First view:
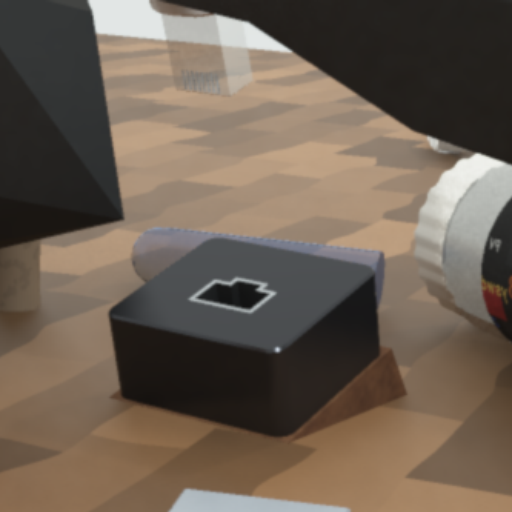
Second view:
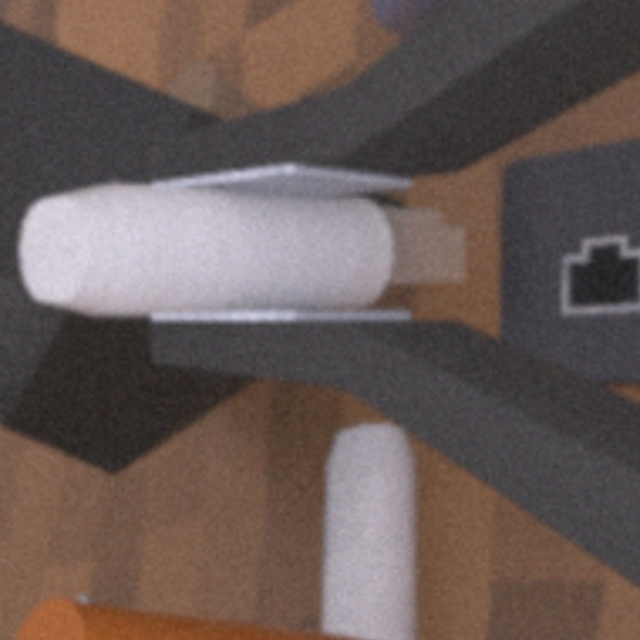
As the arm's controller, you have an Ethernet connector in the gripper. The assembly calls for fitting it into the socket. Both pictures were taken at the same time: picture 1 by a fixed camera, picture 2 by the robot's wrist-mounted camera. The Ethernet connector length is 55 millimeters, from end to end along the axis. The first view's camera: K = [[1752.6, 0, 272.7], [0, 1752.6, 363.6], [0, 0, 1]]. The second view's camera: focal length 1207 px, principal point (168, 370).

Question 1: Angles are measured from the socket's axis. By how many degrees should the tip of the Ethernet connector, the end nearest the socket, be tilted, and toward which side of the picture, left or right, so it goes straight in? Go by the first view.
4° to the left

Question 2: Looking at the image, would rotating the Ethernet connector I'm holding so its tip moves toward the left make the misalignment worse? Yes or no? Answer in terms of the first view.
No

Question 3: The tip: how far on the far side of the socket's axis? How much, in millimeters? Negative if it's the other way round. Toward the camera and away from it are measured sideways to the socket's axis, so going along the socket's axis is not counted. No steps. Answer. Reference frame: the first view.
-0.2

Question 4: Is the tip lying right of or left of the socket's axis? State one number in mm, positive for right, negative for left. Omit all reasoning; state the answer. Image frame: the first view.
1.1

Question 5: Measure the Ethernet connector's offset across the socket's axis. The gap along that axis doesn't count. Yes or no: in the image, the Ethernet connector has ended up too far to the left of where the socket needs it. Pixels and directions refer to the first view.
No

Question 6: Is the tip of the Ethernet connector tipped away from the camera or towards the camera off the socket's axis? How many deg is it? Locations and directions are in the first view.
2° away

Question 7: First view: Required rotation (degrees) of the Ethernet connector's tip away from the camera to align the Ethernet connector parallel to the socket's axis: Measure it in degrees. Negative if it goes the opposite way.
-2

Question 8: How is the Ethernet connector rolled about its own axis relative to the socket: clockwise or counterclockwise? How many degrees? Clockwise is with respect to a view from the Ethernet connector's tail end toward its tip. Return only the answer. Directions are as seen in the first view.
2° clockwise
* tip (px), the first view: (214, 86)
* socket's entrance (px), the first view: (232, 296)
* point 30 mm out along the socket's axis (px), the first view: (214, 141)
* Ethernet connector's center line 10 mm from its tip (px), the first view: (204, 30)
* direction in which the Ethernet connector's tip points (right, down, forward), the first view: [0.15, 0.84, 0.52]
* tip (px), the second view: (429, 255)
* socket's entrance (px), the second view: (603, 282)
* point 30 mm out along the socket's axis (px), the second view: (473, 266)
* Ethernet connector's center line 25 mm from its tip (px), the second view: (280, 253)
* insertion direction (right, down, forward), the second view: [0.79, 0.03, 0.61]
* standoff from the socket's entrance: 40.0 mm
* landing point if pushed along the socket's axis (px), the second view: (610, 278)
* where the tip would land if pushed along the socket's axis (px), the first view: (238, 296)

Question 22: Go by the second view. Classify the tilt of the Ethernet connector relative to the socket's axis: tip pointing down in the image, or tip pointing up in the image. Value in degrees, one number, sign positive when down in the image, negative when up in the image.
-4

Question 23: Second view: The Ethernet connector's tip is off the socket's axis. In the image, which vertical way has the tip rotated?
Up
